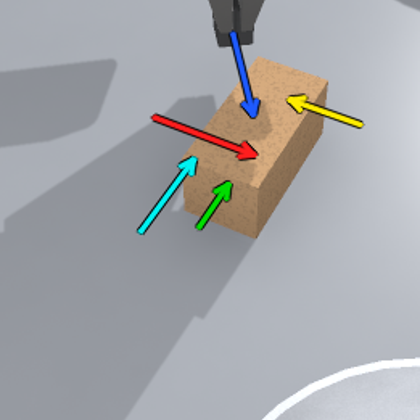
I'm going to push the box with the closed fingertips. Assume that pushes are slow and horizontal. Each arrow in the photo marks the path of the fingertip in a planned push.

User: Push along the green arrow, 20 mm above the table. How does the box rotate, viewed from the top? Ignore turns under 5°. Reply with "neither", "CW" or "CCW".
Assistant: neither
